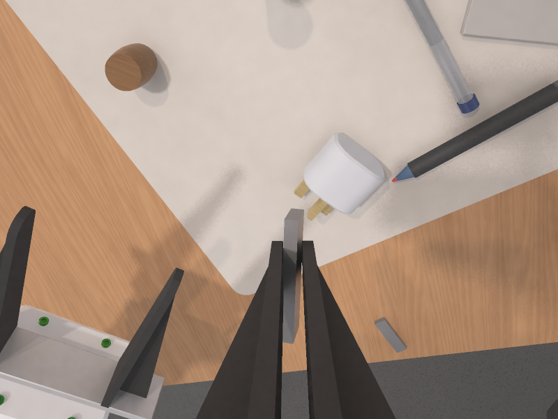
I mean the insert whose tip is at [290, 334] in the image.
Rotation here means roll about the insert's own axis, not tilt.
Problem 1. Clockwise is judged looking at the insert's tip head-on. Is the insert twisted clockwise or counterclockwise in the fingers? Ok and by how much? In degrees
12 degrees counterclockwise

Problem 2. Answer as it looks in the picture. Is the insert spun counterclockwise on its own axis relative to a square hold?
No

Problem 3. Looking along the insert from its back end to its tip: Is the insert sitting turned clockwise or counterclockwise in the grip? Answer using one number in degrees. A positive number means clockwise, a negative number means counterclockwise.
+12
